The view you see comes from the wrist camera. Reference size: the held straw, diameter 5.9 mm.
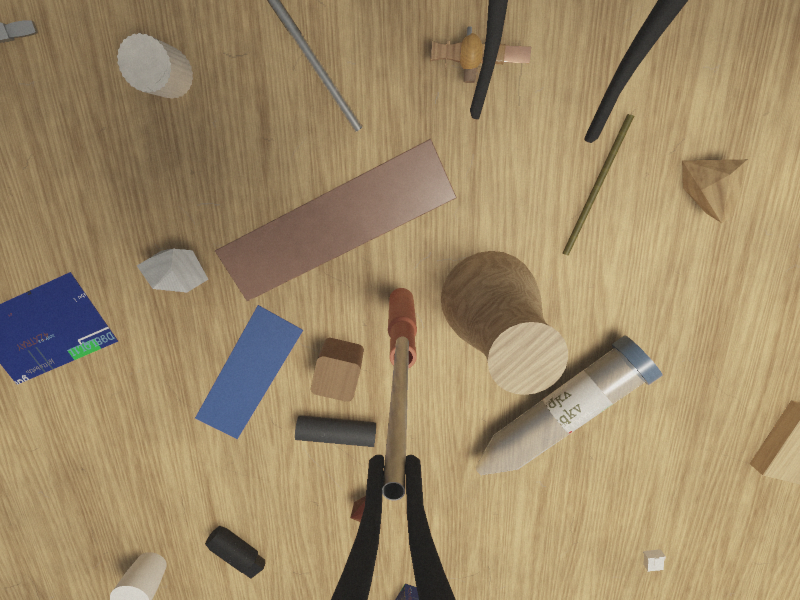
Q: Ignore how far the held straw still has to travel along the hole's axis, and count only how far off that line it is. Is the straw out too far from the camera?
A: No
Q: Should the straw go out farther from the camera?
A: Yes
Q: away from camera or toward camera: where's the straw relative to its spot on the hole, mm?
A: toward camera, 12 mm
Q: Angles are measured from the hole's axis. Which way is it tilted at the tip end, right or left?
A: right
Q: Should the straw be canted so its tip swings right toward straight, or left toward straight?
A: Left
